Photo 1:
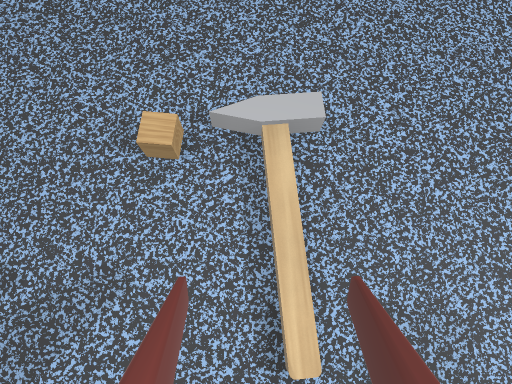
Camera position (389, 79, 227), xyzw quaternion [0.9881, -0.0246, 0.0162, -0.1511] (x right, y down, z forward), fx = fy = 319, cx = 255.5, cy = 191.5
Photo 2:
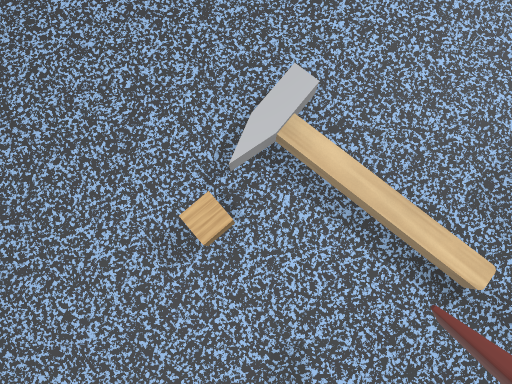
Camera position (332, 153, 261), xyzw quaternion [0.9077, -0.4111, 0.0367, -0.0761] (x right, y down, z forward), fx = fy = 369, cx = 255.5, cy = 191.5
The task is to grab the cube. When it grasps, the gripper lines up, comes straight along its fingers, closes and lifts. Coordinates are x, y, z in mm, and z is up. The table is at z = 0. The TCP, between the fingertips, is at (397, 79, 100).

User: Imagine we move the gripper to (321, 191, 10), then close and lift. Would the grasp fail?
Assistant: No.
